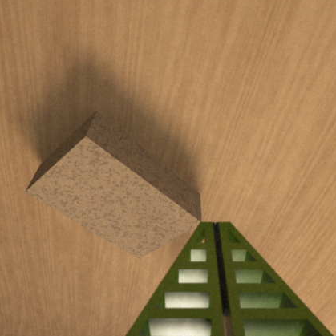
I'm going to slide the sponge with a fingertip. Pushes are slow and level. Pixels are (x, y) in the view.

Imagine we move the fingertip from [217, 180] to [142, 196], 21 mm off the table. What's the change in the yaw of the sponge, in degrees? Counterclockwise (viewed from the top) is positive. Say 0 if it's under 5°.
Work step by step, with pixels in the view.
In the view, it goes mostly left.
The center of mass is at [119, 193]. Projected to the push's height, it's at [118, 201].
The push's line passes through the center of mass.
Pushing left, through the center of mass, slides it with almost no turn.
Answer: 0
